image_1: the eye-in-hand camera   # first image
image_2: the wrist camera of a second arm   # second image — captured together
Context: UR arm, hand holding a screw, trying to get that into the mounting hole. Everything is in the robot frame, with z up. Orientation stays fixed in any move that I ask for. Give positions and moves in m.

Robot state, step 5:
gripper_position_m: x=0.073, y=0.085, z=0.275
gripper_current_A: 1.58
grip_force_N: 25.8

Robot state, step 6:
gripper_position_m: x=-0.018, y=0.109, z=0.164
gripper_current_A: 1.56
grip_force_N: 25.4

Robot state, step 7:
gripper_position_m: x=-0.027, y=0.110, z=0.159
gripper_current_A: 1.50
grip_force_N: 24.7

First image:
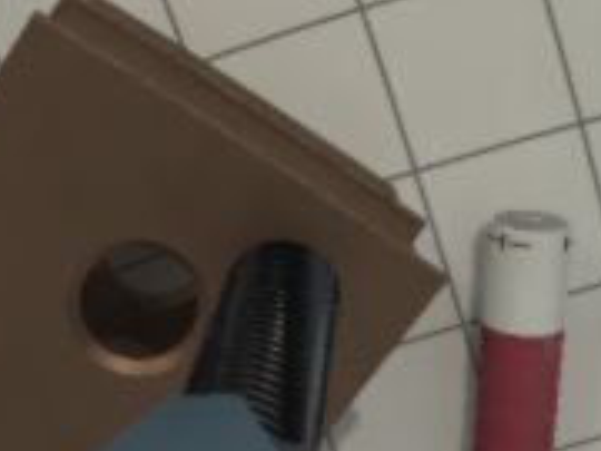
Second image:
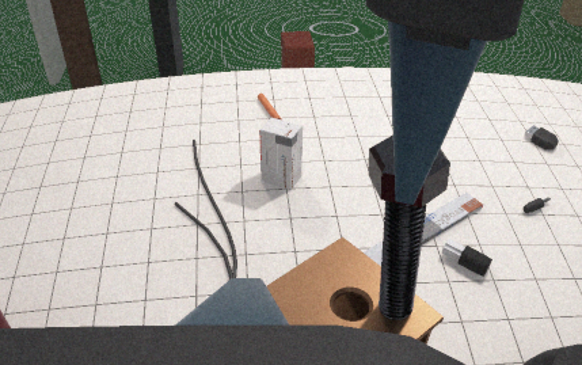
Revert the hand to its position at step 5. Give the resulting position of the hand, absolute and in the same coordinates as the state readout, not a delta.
x=0.073, y=0.085, z=0.275
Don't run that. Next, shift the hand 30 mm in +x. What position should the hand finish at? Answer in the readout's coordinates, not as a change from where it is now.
x=0.003, y=0.110, z=0.159
